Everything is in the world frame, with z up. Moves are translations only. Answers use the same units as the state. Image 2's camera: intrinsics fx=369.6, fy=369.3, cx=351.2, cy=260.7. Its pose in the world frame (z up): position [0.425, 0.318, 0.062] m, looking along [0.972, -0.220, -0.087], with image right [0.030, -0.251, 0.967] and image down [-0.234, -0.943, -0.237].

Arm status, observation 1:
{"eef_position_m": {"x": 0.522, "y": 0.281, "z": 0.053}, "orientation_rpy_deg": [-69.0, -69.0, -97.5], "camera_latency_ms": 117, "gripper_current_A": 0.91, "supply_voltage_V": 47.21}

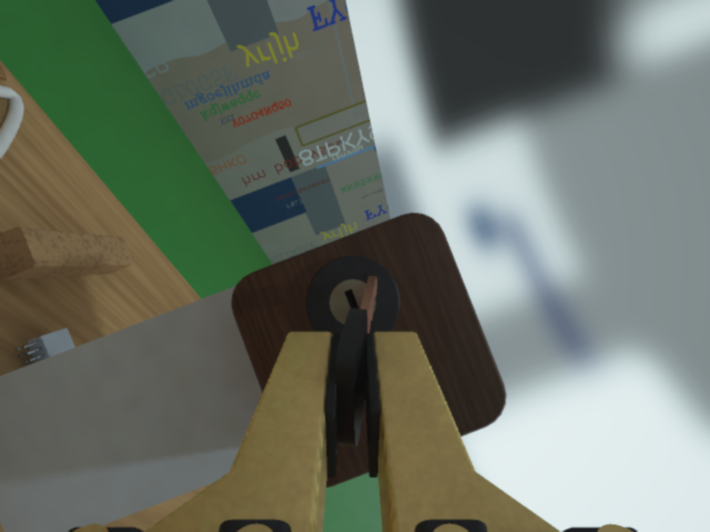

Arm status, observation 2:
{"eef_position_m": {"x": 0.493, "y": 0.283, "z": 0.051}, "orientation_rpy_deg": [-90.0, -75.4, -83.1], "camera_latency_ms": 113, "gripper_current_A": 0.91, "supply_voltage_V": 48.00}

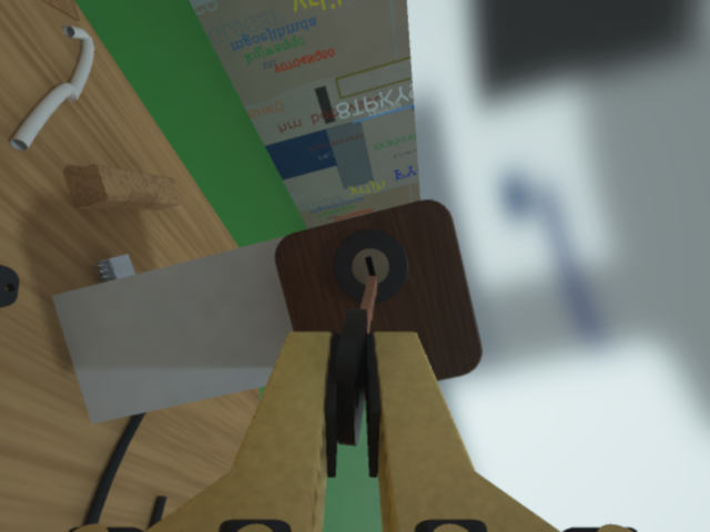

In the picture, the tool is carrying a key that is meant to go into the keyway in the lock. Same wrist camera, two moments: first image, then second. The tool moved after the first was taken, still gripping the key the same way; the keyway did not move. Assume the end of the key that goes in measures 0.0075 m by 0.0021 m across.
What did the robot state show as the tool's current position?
{"x": 0.493, "y": 0.283, "z": 0.051}
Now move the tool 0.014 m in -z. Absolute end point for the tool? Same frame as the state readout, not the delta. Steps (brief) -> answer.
Now at {"x": 0.493, "y": 0.283, "z": 0.051}
Move by {"x": 0.000, "y": 0.000, "z": -0.014}
x: 0.493 + 0.000 = 0.493
y: 0.283 + 0.000 = 0.283
z: 0.051 - 0.014 = 0.037
So: {"x": 0.493, "y": 0.283, "z": 0.037}
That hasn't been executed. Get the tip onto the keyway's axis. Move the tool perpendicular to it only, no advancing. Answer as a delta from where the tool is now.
{"x": 0.000, "y": 0.002, "z": -0.001}
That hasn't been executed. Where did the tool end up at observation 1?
{"x": 0.522, "y": 0.281, "z": 0.053}
